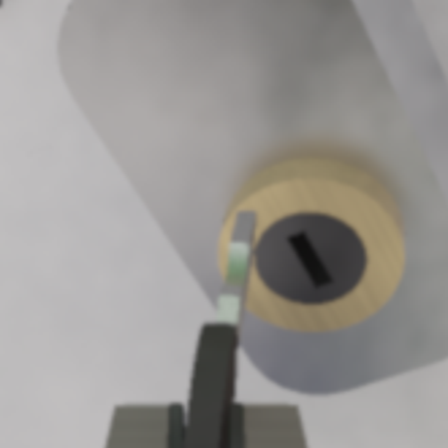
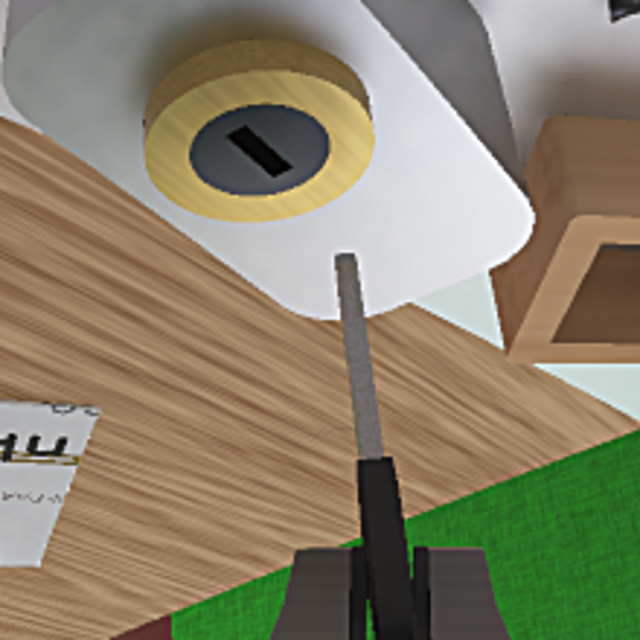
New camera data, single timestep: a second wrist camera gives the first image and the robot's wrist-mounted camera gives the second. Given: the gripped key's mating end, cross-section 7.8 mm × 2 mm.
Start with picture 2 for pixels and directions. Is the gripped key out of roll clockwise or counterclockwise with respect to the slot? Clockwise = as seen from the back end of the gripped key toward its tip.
clockwise
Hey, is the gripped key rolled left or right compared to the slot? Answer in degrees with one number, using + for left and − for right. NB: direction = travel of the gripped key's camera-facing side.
-31
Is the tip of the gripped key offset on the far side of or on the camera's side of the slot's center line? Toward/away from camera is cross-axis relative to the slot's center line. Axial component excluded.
far side
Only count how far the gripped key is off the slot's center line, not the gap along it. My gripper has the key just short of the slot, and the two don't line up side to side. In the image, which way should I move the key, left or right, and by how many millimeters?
Left, 7.1 mm
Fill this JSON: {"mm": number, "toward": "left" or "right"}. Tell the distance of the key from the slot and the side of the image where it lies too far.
{"mm": 7.1, "toward": "right"}
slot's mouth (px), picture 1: [310, 259]
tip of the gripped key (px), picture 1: [247, 219]
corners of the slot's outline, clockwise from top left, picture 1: [285, 237], [304, 230], [334, 281], [315, 288]
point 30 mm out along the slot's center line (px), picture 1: [291, 429]
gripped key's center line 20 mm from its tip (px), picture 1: [227, 333]
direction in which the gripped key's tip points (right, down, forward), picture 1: [0.12, -0.73, 0.67]
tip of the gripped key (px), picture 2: [344, 260]
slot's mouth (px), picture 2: [259, 151]
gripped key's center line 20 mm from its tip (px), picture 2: [367, 430]
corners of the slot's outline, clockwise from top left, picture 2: [224, 135], [245, 124], [294, 167], [273, 177]
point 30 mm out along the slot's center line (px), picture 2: [285, 413]
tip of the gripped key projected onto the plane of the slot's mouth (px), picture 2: [337, 206]
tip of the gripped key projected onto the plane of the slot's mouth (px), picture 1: [253, 184]
